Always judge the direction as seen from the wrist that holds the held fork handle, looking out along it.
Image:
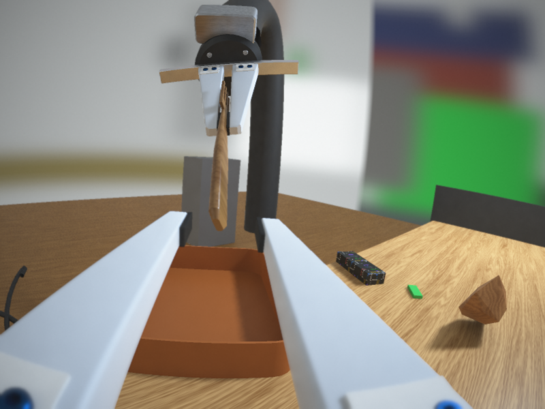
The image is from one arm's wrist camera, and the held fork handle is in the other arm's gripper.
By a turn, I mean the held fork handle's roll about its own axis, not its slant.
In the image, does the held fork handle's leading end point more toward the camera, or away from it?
toward
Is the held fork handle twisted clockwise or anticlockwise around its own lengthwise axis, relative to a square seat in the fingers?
clockwise
